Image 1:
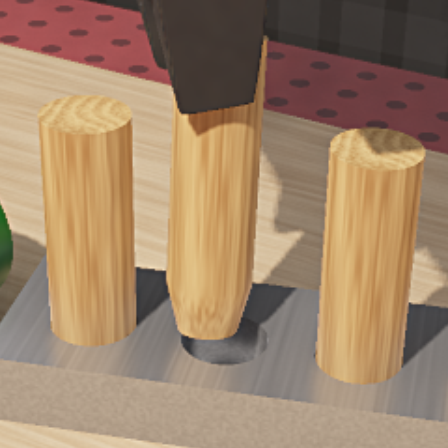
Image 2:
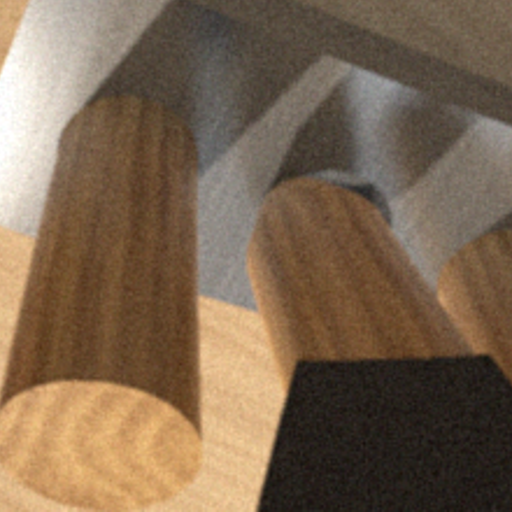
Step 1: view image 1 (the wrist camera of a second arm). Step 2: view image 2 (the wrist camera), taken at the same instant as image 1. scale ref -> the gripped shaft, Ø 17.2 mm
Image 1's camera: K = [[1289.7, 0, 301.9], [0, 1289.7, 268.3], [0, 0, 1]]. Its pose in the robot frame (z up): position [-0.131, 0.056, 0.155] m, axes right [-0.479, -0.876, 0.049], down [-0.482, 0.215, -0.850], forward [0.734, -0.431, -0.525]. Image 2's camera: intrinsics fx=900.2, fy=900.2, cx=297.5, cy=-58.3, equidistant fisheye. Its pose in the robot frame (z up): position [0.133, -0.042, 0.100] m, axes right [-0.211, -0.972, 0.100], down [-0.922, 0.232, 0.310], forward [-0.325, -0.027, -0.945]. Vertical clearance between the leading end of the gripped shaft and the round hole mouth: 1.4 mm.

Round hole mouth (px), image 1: [224, 339]
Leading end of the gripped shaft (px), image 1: [207, 328]
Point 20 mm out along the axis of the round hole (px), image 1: [226, 254]
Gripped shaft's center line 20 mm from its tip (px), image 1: [211, 234]
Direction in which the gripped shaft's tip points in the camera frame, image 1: [-0.07, 0.94, 0.33]
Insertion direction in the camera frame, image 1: [-0.05, 0.85, 0.53]
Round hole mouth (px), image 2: [325, 227]
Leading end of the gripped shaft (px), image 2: [303, 220]
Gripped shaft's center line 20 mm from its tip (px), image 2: [337, 293]
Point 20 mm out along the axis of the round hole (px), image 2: [348, 329]
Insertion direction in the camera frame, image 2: [-0.10, -0.31, 0.95]
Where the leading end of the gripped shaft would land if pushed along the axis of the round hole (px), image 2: [302, 213]
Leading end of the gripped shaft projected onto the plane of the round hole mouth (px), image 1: [207, 334]
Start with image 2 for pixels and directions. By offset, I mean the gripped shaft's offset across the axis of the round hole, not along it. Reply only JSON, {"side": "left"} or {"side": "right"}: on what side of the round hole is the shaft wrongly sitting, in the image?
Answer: {"side": "left"}
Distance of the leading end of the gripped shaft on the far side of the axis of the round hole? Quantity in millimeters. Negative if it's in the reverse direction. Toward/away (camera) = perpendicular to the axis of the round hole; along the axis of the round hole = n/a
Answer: -3
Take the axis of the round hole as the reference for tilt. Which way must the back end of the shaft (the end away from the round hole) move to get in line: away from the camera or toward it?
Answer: Away from the camera
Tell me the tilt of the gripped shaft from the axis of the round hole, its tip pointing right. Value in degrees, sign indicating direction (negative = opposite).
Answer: -6
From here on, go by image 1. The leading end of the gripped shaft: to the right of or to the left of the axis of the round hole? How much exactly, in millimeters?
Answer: 4 mm left
